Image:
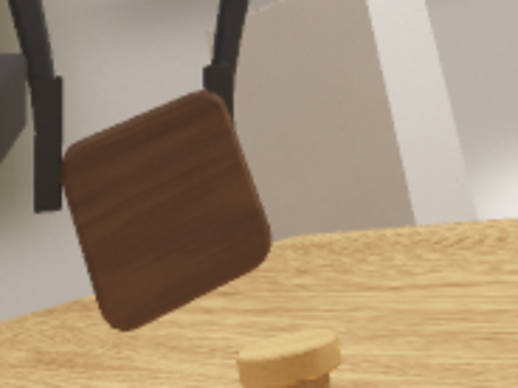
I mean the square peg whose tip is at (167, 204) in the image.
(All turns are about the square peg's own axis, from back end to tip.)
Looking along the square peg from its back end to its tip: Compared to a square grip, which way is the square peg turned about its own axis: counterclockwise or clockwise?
clockwise

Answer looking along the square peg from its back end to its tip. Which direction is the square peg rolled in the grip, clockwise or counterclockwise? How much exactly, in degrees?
18° clockwise

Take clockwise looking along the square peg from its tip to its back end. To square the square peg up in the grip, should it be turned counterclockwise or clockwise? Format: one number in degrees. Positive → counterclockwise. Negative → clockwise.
-18

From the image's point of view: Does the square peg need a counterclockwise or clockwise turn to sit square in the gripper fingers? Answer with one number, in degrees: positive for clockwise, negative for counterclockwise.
18
